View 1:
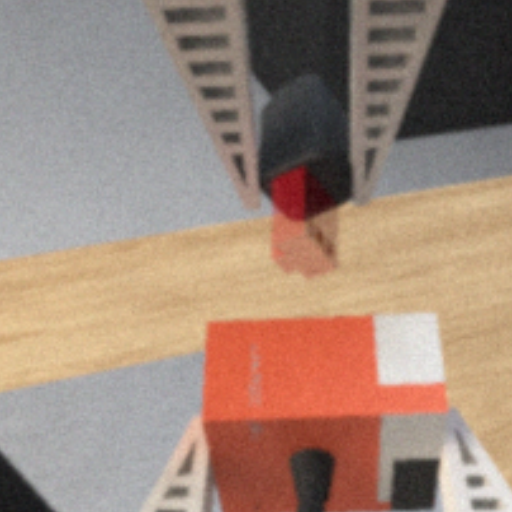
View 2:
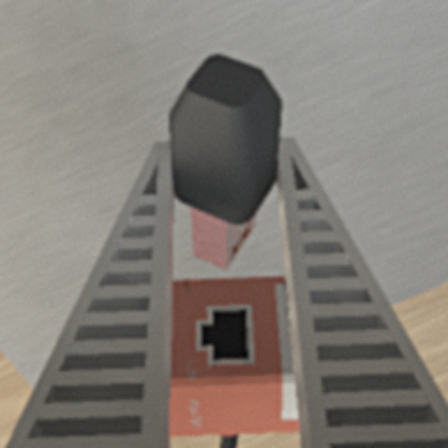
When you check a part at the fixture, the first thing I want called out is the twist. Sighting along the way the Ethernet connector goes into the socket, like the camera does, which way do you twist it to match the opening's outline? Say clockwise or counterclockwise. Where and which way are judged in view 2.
counterclockwise
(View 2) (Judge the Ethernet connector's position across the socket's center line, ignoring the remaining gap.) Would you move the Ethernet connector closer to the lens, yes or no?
Yes
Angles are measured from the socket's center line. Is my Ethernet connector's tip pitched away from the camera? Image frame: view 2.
Yes.
